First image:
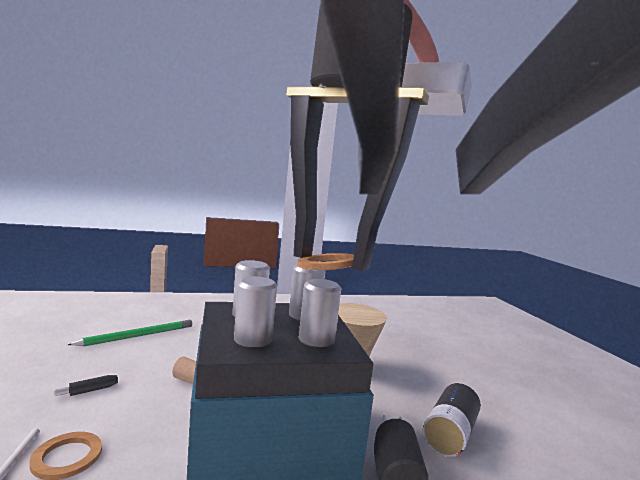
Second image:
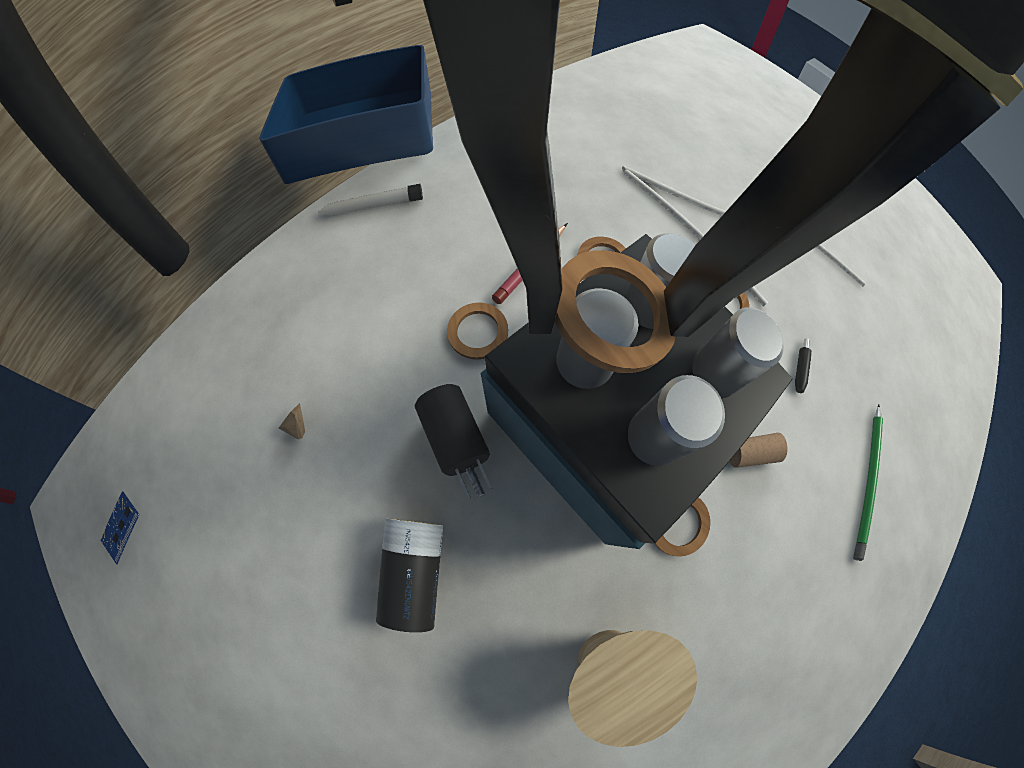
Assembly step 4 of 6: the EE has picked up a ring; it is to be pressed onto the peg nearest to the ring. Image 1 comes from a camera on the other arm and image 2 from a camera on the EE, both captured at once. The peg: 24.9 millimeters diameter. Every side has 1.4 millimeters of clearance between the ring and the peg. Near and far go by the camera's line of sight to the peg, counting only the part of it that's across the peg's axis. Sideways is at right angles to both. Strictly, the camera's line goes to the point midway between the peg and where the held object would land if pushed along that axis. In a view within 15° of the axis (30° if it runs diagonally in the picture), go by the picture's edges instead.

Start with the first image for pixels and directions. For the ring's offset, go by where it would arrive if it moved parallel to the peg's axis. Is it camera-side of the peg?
No.
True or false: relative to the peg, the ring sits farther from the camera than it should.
True
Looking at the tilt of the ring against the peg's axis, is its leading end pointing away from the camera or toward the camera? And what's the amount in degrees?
toward, 4 degrees
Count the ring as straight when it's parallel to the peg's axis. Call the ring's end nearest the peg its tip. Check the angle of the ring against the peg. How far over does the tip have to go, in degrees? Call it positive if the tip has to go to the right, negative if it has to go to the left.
-10°
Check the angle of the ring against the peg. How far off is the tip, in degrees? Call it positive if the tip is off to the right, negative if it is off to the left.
+10°
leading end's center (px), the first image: [328, 264]
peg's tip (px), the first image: [323, 283]
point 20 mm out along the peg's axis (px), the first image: [326, 254]
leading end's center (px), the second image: [614, 311]
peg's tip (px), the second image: [604, 316]
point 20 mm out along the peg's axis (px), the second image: [617, 285]
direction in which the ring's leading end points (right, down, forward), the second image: [-0.18, 0.34, 0.92]
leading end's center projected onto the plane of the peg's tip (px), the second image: [606, 329]
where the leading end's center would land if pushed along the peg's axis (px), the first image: [326, 282]
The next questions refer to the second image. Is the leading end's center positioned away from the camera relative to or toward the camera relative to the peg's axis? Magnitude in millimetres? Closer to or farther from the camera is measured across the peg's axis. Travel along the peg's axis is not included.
toward, 4.3 mm
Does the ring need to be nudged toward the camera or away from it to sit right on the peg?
Away from it
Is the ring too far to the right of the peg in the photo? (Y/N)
Y
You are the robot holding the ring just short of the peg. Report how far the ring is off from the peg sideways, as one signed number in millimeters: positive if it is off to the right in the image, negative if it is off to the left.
+2.2 mm
